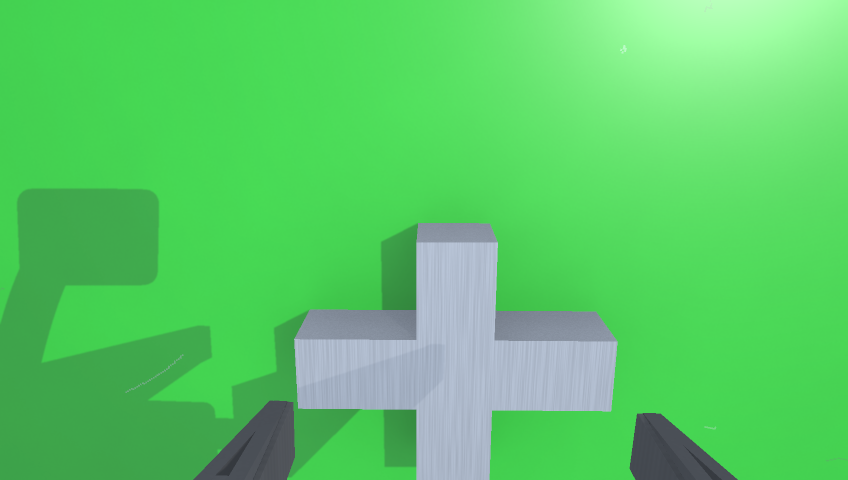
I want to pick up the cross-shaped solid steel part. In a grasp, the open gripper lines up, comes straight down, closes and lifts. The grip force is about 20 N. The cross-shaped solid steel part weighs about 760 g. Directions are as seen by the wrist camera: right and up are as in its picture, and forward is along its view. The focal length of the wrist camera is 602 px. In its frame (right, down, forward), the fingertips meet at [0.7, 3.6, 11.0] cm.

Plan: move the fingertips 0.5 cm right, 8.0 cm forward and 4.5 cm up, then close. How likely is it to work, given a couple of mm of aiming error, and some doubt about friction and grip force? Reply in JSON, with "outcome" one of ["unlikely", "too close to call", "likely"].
{"outcome": "too close to call"}

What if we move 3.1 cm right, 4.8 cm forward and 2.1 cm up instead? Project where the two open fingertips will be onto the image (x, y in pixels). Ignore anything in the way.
[451, 294] and [686, 301]

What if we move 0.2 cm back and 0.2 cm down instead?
[291, 446] and [636, 457]

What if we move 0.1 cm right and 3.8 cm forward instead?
[330, 381] and [582, 389]

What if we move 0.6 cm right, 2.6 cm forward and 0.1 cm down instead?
[344, 399] and [618, 408]
